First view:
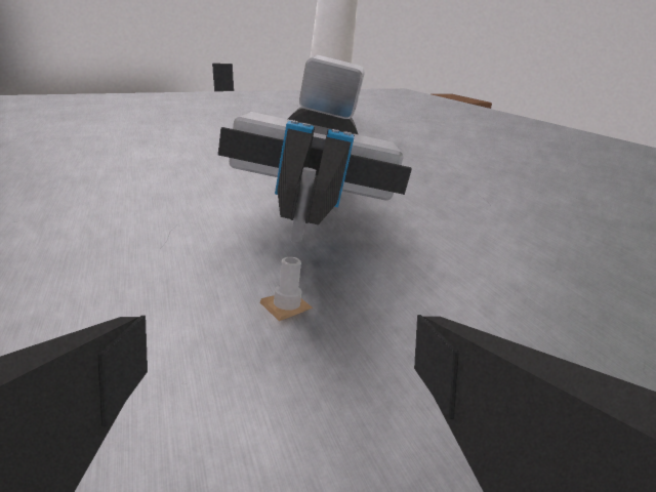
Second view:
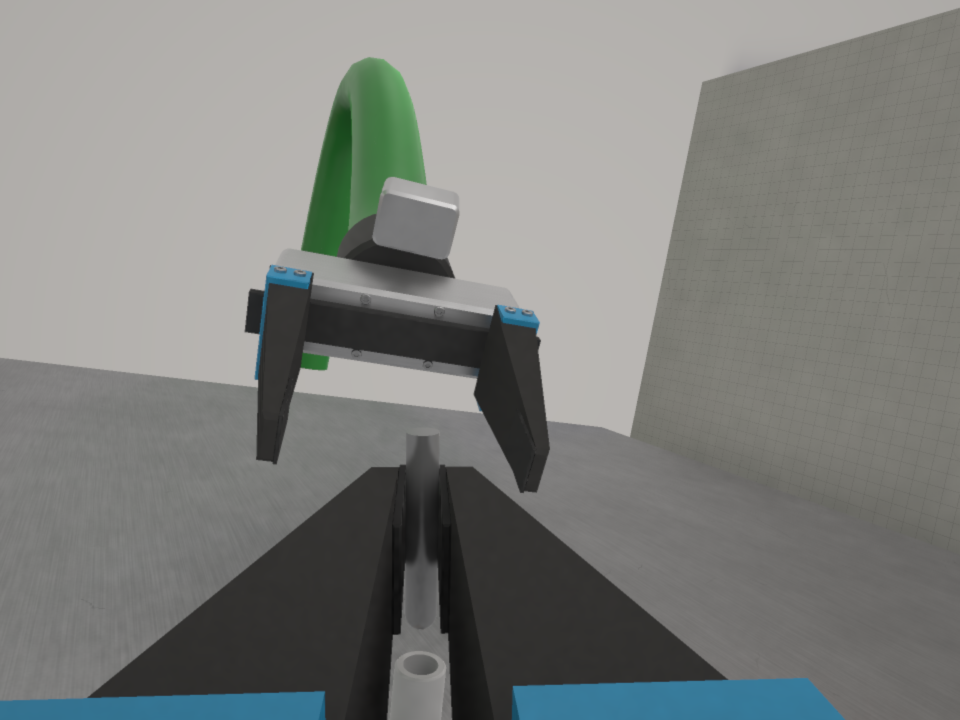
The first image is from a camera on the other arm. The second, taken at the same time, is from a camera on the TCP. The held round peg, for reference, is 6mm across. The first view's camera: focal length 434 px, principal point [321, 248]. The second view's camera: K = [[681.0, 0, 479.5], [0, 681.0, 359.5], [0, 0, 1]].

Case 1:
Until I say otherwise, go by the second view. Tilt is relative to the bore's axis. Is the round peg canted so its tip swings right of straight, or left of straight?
Right

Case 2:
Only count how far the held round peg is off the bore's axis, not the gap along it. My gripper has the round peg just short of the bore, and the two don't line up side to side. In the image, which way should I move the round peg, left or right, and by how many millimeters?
Right, 0.7 mm

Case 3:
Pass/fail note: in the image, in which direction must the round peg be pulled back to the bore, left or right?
Right

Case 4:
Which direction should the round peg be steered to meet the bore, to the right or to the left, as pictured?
It should be steered to the right.

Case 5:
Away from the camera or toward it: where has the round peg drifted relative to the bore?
Toward it
